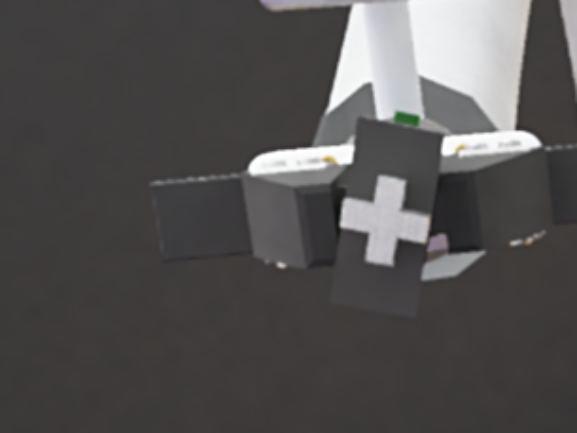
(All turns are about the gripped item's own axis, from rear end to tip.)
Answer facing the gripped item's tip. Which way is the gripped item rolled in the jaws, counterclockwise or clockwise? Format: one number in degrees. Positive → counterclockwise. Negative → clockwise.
-16.3

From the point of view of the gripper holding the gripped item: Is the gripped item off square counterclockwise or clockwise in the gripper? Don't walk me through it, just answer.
counterclockwise

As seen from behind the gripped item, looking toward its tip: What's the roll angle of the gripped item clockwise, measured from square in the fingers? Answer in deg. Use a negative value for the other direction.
-16.3

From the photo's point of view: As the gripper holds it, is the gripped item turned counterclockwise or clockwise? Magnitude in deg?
clockwise, 16.3°
